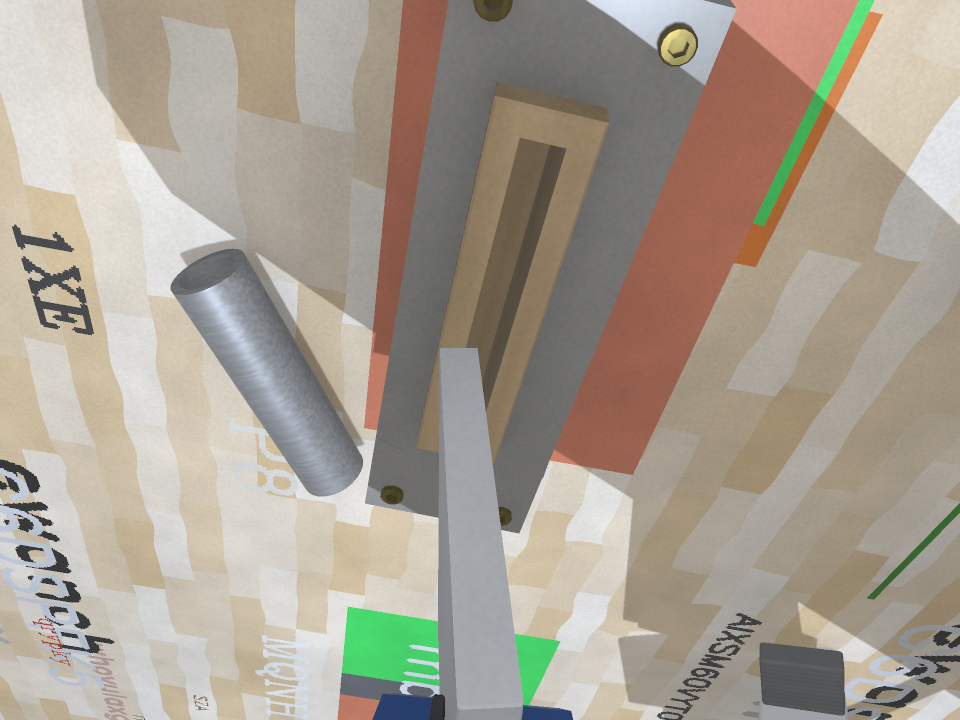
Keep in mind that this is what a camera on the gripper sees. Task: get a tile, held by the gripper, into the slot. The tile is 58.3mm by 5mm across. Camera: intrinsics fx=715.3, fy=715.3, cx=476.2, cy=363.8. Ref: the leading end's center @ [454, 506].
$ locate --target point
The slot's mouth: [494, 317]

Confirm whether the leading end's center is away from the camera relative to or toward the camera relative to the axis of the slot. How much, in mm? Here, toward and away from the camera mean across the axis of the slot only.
20 mm away
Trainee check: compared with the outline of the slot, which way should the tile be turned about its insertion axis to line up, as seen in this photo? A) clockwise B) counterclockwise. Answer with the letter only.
A
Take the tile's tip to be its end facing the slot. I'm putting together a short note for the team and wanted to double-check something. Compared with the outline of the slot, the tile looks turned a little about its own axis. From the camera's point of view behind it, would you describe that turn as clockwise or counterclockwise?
Counterclockwise
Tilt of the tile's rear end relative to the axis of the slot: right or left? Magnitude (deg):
8 deg right
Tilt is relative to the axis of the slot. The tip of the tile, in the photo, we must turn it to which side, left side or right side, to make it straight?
right
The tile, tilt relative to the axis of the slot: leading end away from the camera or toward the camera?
Away
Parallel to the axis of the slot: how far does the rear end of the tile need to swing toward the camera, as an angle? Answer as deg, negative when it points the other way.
-7
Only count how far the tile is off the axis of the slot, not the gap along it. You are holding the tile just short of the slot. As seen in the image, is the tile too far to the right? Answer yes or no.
No
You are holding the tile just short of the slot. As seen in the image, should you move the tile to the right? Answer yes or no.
Yes
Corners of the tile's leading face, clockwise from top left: [439, 347], [477, 346], [465, 624], [437, 625]
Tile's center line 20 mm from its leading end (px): [461, 615]
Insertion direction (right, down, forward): [0.08, -0.65, 0.76]
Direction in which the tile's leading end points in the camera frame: [-0.07, -0.56, 0.83]
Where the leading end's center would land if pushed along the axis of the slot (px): [467, 406]
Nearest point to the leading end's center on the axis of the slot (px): [484, 415]
